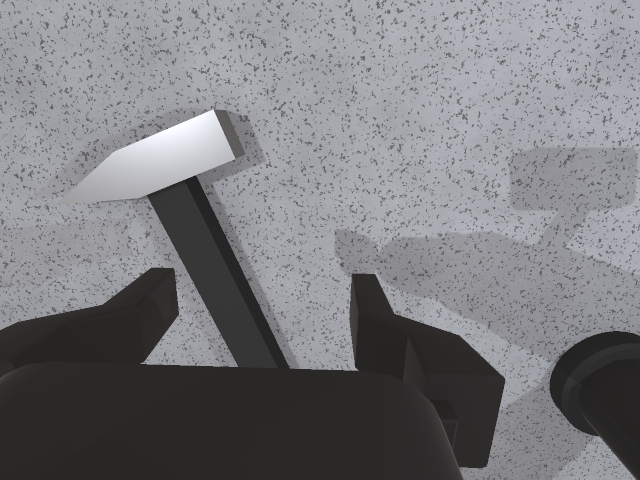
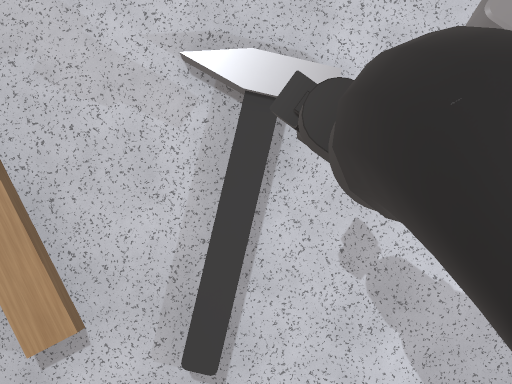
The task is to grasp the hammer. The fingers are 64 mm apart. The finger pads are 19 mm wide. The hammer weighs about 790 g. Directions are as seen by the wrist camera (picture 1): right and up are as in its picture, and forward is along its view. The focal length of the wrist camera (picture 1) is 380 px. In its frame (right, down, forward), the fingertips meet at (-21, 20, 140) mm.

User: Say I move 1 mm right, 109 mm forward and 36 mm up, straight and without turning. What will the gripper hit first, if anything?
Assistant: Nothing

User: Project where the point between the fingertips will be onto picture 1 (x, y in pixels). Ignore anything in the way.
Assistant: (290, 216)

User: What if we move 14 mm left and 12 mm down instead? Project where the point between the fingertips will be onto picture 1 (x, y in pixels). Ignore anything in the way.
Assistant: (224, 328)

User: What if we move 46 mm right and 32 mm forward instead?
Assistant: (374, 284)

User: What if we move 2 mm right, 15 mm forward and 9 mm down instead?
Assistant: (274, 312)

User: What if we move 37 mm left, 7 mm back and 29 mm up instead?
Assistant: (155, 215)

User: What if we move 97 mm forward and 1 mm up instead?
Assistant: (286, 270)

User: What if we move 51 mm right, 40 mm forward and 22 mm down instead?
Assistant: (382, 328)

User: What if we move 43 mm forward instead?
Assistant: (276, 282)

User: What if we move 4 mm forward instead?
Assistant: (265, 293)
